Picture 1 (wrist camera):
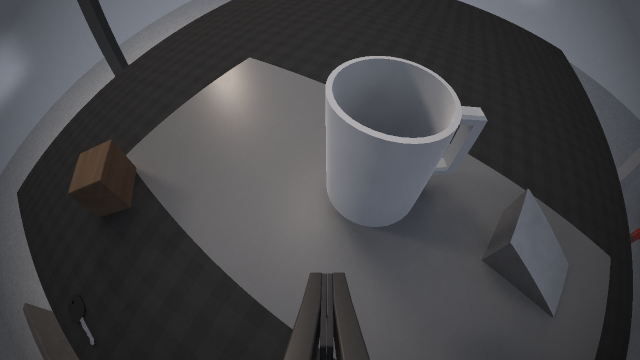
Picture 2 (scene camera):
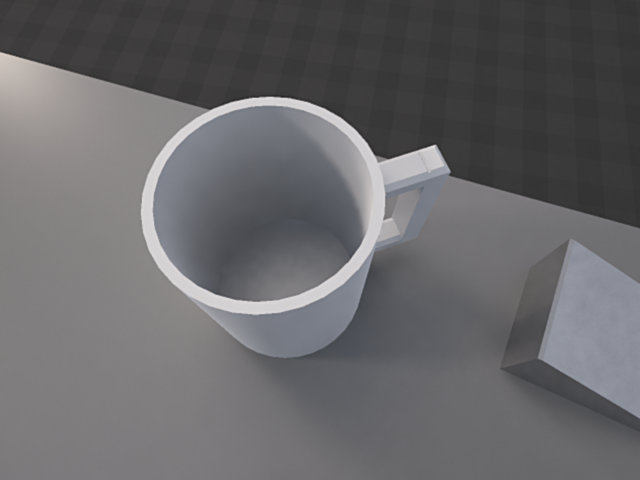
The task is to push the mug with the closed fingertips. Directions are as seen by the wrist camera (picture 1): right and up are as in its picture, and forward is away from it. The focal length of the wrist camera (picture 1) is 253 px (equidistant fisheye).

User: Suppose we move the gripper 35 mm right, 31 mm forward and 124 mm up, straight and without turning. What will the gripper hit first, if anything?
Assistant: The mug
